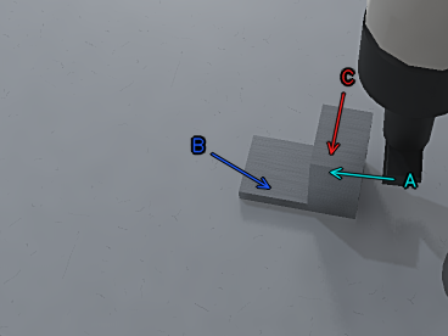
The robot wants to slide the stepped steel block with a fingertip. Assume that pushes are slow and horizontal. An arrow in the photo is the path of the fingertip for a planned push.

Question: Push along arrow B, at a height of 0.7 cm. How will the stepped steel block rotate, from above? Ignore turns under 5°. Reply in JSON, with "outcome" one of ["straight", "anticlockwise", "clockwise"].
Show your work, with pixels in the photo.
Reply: The push goes from [212, 154] to [268, 187].
In the photo, it goes mostly right.
The center of mass is at [328, 164]. Projected to the push's height, it's at [326, 178].
The push's line passes below the center of mass.
Pushing right, below the center of mass, turns it counterclockwise.
Answer: {"outcome": "anticlockwise"}
